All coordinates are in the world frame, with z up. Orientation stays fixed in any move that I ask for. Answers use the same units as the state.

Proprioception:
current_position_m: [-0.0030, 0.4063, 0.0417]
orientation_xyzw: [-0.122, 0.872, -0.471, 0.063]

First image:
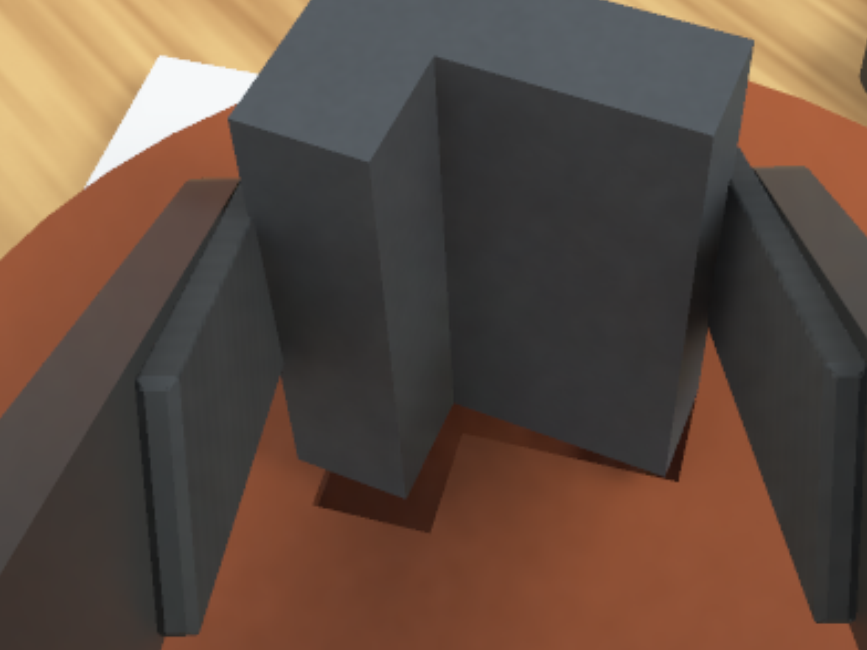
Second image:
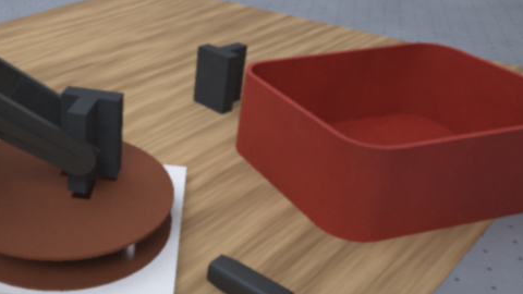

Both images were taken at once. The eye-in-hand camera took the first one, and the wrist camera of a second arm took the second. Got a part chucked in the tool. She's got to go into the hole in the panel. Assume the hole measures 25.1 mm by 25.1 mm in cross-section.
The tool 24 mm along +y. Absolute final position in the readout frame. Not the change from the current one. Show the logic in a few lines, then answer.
Now at [-0.0030, 0.4063, 0.0417]
Move by [0.0000, 0.0240, 0.0000]
x: -0.0030 + 0.0000 = -0.0030
y: 0.4063 + 0.0240 = 0.4303
z: 0.0417 + 0.0000 = 0.0417
Final answer: [-0.0030, 0.4303, 0.0417]

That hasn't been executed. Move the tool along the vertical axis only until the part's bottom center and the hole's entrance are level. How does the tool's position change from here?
[0.0000, 0.0000, -0.0028]
